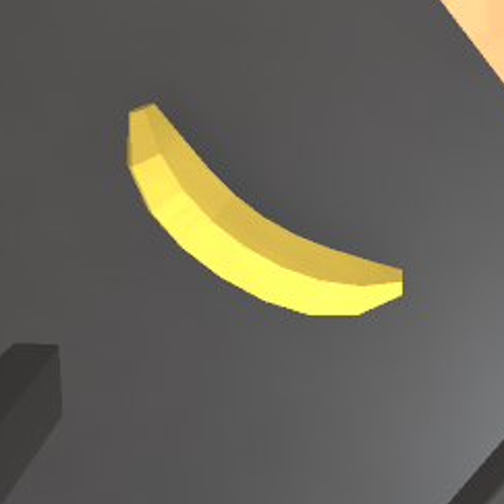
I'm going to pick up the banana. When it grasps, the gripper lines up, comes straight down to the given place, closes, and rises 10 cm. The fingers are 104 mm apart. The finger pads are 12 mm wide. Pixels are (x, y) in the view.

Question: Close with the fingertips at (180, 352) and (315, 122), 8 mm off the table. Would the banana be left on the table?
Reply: No.
